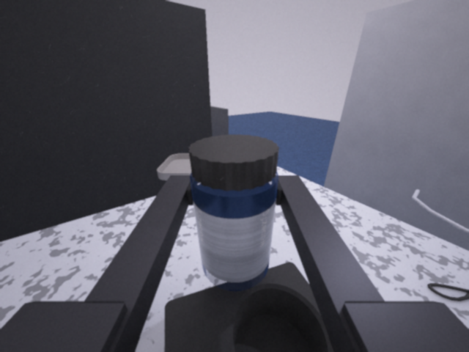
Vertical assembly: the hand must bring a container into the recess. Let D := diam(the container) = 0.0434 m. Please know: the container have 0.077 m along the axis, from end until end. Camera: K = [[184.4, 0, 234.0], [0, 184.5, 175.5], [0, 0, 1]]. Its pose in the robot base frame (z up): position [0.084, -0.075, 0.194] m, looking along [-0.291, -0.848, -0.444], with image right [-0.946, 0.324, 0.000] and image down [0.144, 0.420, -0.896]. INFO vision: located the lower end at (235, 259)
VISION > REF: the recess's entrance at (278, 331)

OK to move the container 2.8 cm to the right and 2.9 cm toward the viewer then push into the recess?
Yes. It's already straight, so go ahead.
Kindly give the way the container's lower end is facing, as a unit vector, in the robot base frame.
[-0.02, -0.01, -1.00]
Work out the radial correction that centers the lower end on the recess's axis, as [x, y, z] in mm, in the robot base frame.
[-10.6, 38.9, 0.0]
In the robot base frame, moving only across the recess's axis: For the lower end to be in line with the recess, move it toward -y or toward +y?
+y
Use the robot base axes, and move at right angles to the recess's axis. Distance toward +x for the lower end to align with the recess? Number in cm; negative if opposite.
-1.1
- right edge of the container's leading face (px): (265, 264)
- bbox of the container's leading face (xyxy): [205, 237, 265, 289]
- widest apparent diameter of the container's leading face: 61 px
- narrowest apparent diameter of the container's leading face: 52 px
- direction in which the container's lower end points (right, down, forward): [0.01, 0.89, 0.45]
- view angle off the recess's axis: 26 degrees
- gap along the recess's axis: 1.3 cm
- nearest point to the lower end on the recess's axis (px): (281, 317)
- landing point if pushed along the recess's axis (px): (235, 273)
